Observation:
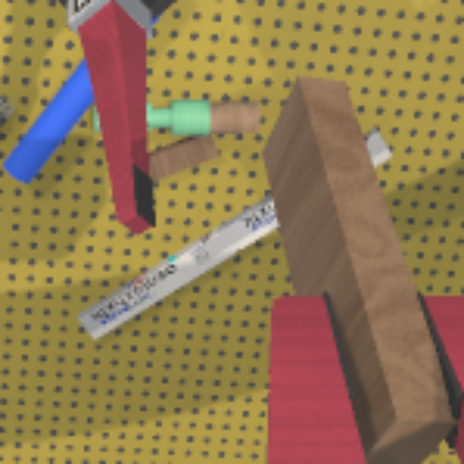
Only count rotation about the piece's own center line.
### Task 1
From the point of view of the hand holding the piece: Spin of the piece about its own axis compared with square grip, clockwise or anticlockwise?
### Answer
Clockwise

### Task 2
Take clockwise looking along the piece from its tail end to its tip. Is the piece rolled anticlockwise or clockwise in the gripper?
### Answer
Clockwise

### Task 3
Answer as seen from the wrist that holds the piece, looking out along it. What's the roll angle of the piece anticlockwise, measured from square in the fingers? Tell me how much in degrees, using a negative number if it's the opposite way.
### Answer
-16

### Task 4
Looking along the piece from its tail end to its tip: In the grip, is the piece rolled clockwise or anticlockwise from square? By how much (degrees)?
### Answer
Clockwise, 16°
